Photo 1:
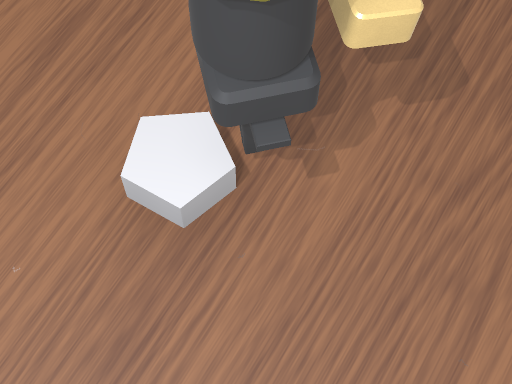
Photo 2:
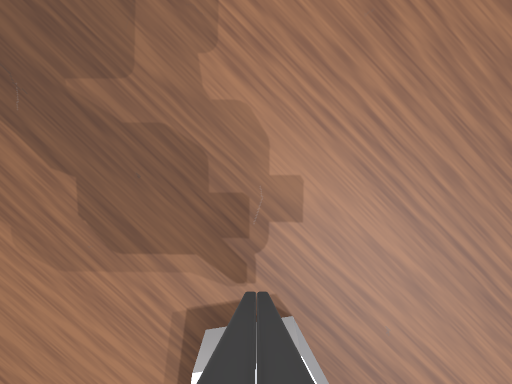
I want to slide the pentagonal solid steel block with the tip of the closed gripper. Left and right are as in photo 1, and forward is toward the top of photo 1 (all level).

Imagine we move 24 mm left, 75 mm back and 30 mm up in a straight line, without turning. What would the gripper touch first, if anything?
The pentagonal solid steel block
